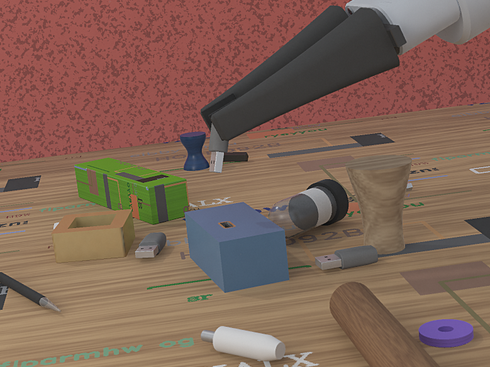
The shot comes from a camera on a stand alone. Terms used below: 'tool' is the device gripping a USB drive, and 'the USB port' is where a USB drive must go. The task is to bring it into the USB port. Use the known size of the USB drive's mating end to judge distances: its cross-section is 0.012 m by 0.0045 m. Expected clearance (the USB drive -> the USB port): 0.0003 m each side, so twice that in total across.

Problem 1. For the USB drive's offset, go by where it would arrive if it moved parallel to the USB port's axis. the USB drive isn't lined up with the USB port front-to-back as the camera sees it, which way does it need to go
forward, toward the camera

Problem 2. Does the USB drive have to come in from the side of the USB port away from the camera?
Yes

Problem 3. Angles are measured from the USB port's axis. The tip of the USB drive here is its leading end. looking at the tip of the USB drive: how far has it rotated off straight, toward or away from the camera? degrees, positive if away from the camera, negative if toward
-14°

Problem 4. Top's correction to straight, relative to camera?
14° toward the camera.

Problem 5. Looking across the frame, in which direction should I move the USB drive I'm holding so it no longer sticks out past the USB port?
To the right.

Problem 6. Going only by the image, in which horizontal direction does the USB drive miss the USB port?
Leftward

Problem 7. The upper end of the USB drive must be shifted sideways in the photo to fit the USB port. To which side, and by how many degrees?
Left, 13°

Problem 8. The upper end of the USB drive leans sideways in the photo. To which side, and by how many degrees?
Right, 13°

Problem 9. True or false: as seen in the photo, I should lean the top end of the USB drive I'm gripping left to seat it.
True
